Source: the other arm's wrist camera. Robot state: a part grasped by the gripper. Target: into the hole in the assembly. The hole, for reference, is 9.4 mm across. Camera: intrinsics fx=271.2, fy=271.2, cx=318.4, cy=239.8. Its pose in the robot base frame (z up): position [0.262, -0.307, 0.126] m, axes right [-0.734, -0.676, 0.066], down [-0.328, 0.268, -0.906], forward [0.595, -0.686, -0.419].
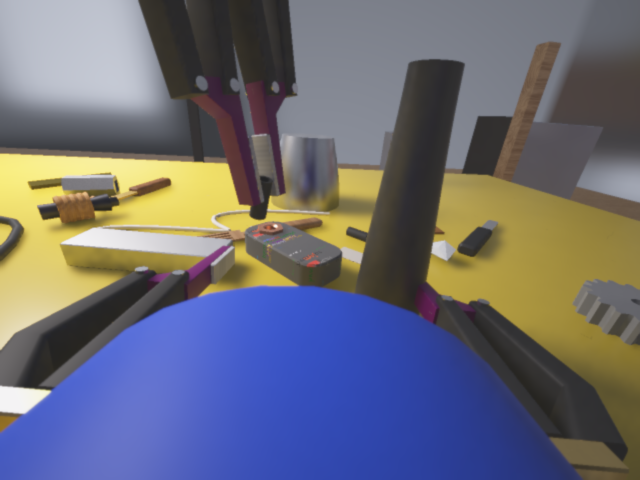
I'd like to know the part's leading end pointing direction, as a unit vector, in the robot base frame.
[0.24, 0.03, -0.97]
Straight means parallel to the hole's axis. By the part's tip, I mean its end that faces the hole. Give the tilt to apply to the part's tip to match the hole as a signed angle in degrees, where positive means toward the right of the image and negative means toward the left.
+10°
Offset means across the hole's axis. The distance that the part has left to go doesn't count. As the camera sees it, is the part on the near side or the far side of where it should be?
the near side
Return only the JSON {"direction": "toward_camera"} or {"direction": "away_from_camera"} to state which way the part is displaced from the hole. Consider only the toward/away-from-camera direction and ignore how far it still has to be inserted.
{"direction": "toward_camera"}
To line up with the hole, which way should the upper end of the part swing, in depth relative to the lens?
Away from the lens
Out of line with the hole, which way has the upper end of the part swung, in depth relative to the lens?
Toward the lens
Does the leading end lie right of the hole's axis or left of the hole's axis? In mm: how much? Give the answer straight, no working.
8 mm left
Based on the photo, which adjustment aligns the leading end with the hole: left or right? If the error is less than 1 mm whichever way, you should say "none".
right
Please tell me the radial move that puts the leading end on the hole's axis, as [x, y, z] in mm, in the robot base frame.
[42.2, -41.3, 0.0]
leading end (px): [257, 215]
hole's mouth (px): [270, 226]
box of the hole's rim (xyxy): [264, 224, 276, 229]
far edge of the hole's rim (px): [270, 224]
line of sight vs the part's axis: 60°
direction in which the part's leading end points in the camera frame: [-0.26, 0.81, 0.53]
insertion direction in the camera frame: [-0.07, 0.91, 0.42]
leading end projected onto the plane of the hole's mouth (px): [259, 265]
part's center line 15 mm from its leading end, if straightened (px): [257, 188]
